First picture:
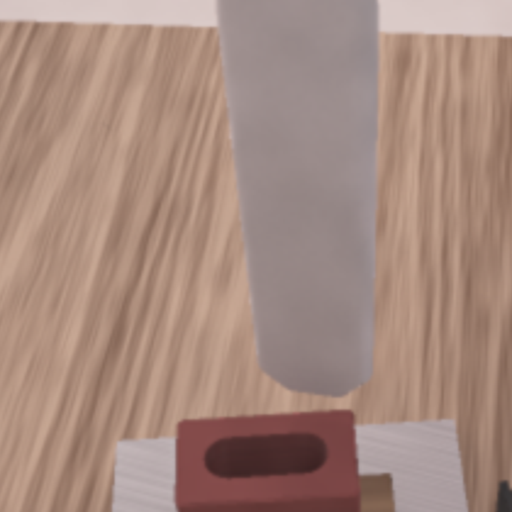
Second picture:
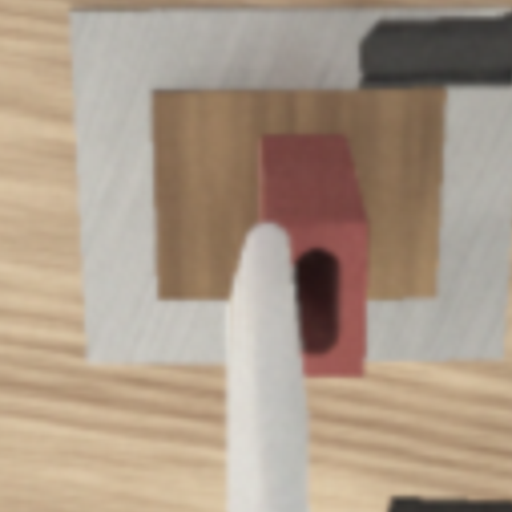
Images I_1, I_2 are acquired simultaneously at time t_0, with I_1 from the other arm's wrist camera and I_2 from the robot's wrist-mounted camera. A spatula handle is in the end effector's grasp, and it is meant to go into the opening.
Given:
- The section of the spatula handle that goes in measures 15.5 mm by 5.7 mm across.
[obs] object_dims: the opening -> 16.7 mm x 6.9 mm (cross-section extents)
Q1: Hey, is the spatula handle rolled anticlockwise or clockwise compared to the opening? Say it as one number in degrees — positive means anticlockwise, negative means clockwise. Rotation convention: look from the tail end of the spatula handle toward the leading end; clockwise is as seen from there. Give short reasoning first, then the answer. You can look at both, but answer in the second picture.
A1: Across its leading end, its midline runs from [245, 263] to [269, 268]
Matched to the opening, that would run from [245, 266] to [270, 265]
So it's rolled about 15° clockwise
So: -15

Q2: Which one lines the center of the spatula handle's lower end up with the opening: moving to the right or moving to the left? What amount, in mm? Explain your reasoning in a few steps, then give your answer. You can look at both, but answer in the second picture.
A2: Leading end at [257, 265], opening at [316, 302]
Gap along the axis ≈ 3.9 mm
Pushed straight in, it lands at [257, 255]
Its miss has a component of 55.1 px to the left
Scale that way ≈ 7.05 px/mm
Offset = 55.1 / 7.05 = 7.8 mm
So: Right, 7.8 mm

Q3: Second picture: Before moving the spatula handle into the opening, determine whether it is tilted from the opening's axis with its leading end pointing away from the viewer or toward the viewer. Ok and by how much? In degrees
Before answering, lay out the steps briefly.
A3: Leading end at [257, 265]
50 mm back along its center line: [266, 444]
If it were straight, that would be at [263, 450]
The difference has a component of 5.2 px toward the viewer
At about 8.44 px/mm, that's 5.2 / 8.44 = 0.6 mm
Its tail end leans asin(0.6 / 50) = 1° that way, so its leading end points away from the viewer
So: Away, 1°

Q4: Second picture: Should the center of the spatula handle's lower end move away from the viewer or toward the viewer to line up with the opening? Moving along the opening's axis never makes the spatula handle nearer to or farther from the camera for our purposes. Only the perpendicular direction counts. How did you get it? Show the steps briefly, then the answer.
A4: The second picture: leading end at [257, 265], opening at [316, 302]
The first picture: leading end at [316, 384], opening at [266, 455]
Let g be the gap along the axis, d the offset away from the second picture's camera, and s the offset to the right in the second picture
s ≈ -7.8 mm
In the second picture it looks -6.0 mm out along the axis: 0.41 g + 0.91 d + 0.04 s = -6.0
In the first picture it looks 8.5 mm out along the axis: 0.61 g + 0.01 d - 0.8 s = 8.5
Solving: g = 3.8 mm, d = -8.0 mm
So: Away

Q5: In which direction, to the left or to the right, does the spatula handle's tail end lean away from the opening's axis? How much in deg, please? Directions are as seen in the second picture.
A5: 0°
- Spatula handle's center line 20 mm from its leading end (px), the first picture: [310, 275]
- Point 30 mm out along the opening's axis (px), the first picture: [242, 291]
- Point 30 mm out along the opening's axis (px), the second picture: [329, 402]
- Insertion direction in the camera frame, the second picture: [-0.03, -0.36, 0.93]
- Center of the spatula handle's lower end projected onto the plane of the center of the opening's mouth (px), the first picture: [317, 402]

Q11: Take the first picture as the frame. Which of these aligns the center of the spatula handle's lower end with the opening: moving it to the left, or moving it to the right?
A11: Left
